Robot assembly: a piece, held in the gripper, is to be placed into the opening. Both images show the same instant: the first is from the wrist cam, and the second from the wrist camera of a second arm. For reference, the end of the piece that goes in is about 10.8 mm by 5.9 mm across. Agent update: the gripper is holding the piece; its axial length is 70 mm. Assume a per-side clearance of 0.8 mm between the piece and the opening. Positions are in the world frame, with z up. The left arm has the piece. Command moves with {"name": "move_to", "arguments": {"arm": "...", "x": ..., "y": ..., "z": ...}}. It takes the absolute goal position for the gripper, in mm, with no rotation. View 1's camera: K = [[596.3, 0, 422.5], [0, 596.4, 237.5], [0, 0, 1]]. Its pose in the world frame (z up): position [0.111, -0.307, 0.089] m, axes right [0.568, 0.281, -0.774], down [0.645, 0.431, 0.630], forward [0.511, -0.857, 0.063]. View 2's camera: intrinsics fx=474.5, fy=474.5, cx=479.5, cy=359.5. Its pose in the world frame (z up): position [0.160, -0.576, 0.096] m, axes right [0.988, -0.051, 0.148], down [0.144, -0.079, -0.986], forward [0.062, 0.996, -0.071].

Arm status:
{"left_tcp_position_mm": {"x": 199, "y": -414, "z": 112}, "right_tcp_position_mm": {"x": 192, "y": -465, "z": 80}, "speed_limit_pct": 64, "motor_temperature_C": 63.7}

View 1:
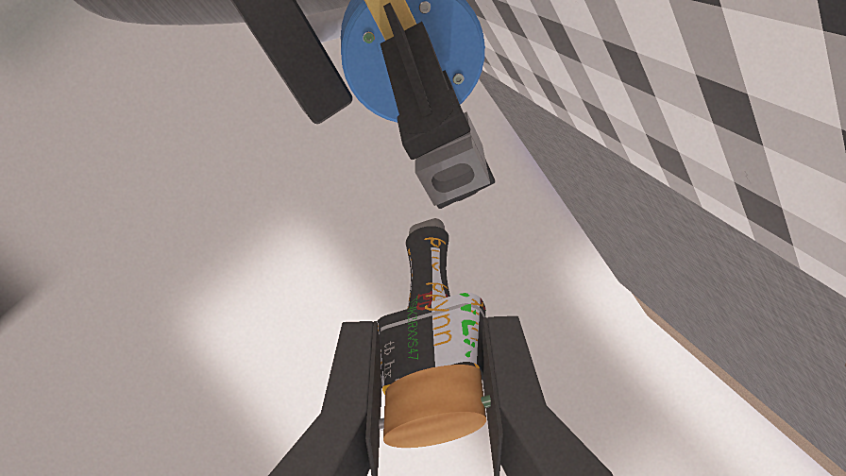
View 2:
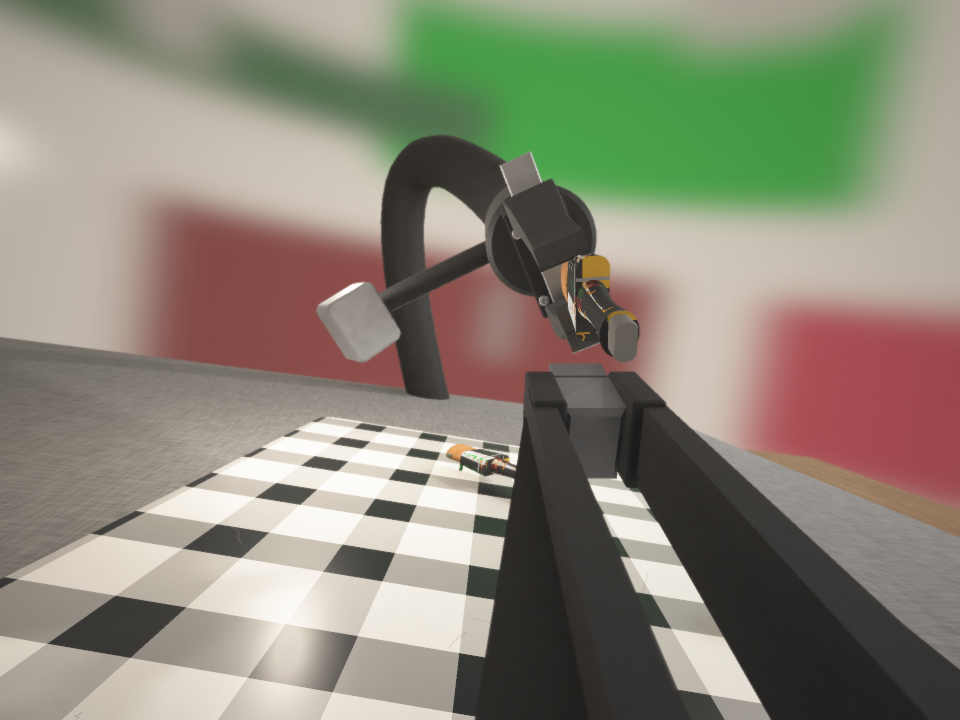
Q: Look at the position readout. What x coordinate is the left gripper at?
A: 199 mm
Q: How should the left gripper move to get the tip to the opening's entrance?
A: {"name": "move_to", "arguments": {"arm": "left", "x": 189, "y": -410, "z": 97}}
